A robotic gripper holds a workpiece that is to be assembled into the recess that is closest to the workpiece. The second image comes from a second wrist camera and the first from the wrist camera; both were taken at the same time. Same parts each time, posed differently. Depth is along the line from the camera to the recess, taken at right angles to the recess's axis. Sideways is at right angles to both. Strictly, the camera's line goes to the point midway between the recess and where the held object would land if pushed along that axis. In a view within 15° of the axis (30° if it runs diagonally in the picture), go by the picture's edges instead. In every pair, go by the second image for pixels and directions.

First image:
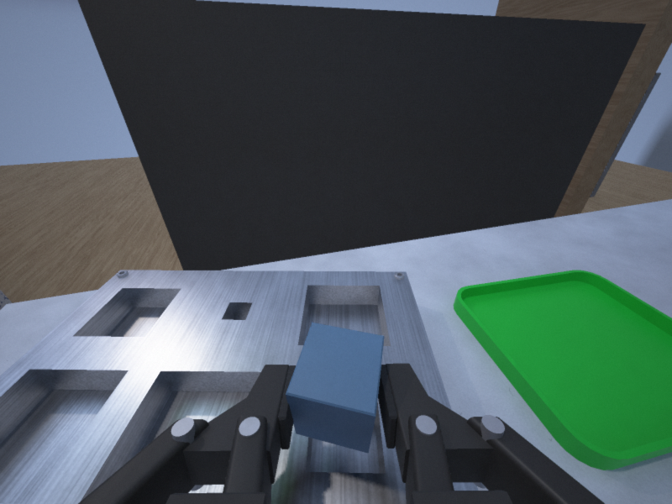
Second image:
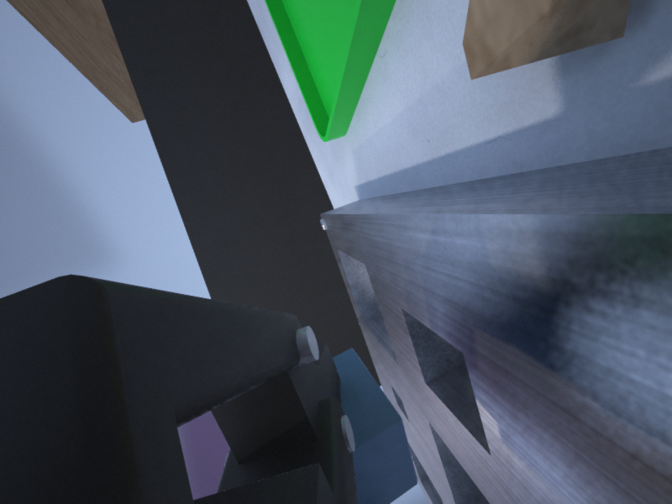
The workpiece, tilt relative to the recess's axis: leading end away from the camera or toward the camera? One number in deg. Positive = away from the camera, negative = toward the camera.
4

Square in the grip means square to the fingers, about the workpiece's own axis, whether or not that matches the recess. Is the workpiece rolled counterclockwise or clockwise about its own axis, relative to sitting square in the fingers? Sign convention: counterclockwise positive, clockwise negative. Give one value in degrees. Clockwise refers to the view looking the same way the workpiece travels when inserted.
-13

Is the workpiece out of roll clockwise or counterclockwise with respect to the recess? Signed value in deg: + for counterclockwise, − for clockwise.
-12
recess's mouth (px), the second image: [439, 371]

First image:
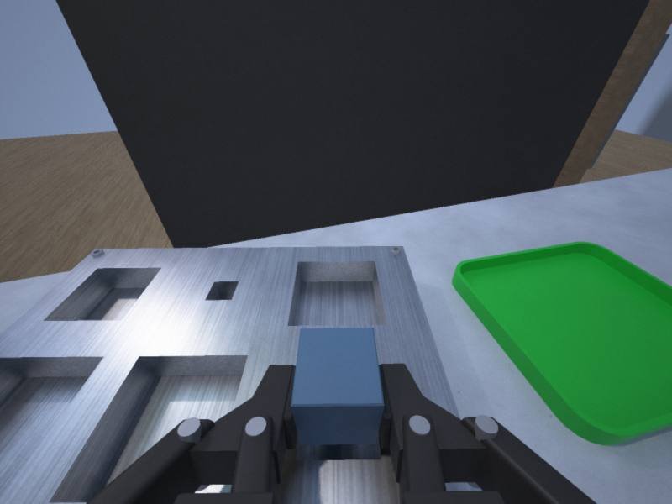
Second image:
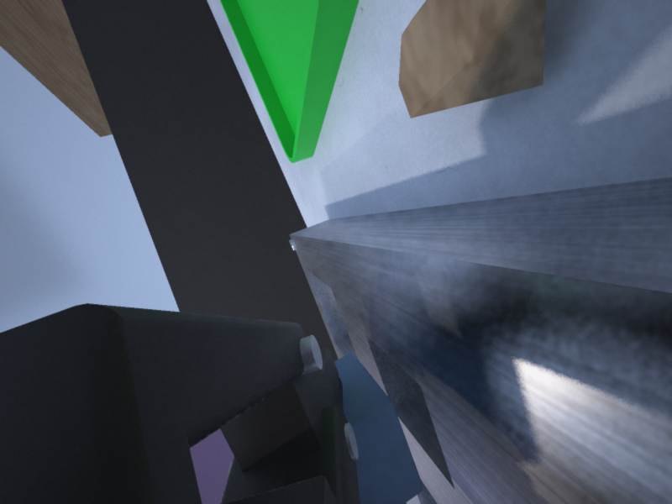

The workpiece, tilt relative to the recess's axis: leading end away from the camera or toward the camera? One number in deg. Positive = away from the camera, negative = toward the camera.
0

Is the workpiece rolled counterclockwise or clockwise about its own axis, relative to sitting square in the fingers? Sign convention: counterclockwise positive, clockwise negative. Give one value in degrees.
0

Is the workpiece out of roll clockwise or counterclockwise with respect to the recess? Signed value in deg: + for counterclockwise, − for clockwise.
0
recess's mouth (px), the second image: [403, 400]

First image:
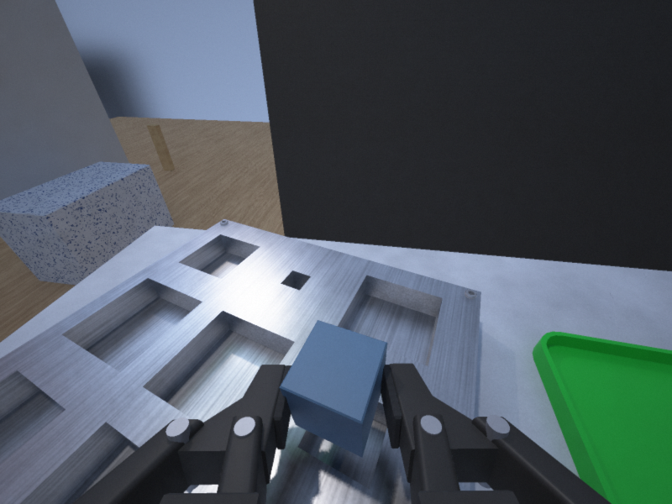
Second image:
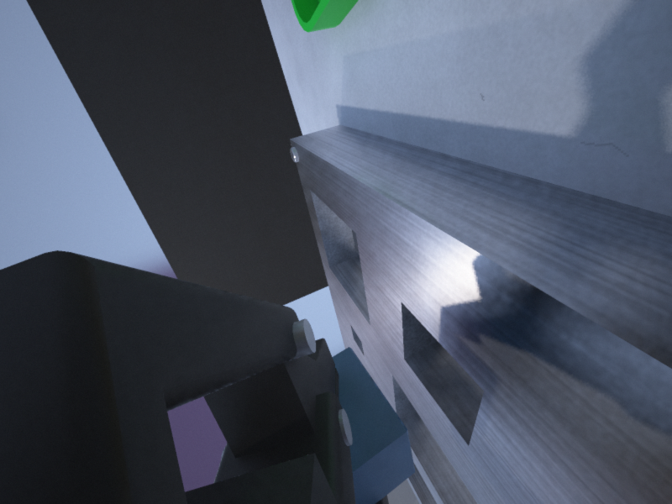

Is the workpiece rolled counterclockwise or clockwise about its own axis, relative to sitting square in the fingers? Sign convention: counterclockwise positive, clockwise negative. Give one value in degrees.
-24

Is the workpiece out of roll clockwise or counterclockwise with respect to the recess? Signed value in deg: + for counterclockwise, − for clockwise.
2
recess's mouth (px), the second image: [433, 370]

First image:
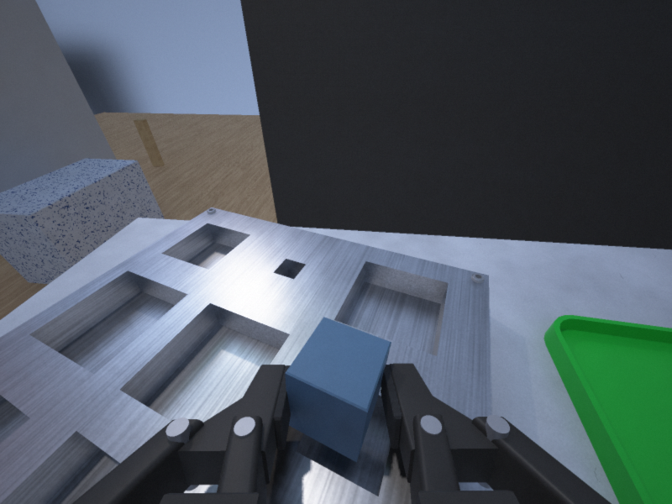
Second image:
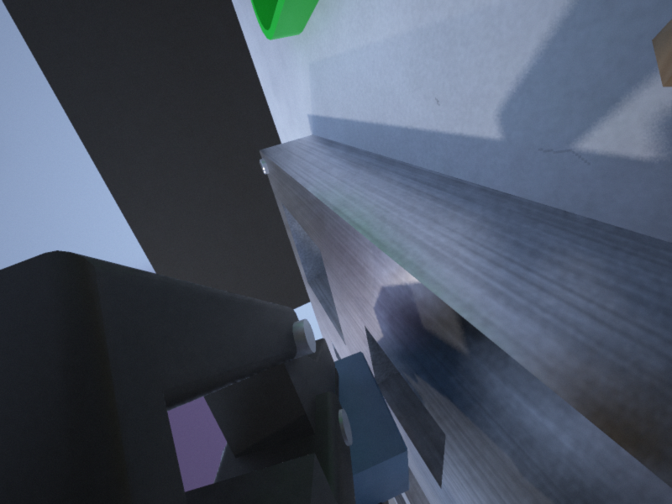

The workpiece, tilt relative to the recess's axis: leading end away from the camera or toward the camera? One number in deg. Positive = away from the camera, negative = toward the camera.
-2

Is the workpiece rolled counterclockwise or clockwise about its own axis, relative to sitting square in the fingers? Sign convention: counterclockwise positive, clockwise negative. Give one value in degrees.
-24

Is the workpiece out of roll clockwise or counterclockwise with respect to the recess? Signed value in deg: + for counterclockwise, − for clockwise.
-1
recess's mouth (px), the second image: [400, 402]

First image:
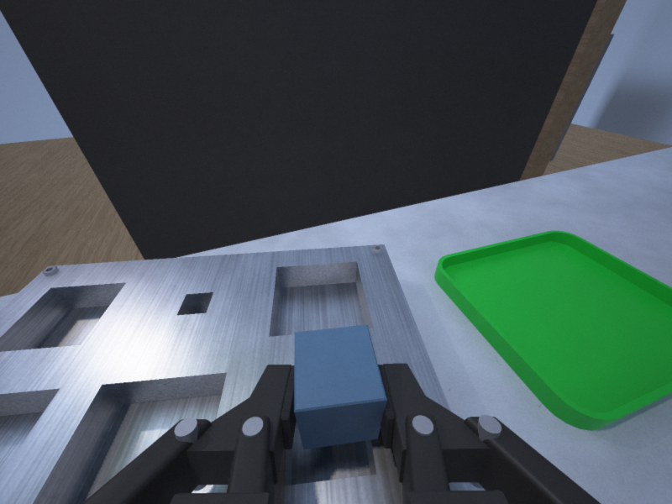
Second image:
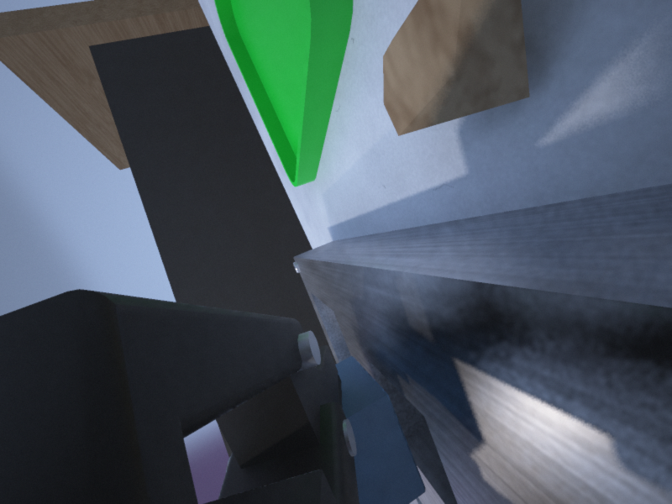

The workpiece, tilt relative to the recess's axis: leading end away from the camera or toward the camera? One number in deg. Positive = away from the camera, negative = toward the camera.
0

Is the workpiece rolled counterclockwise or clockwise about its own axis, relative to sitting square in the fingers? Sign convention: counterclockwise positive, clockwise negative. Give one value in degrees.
7

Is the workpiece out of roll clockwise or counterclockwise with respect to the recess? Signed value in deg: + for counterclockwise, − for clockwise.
1
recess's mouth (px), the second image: [409, 433]
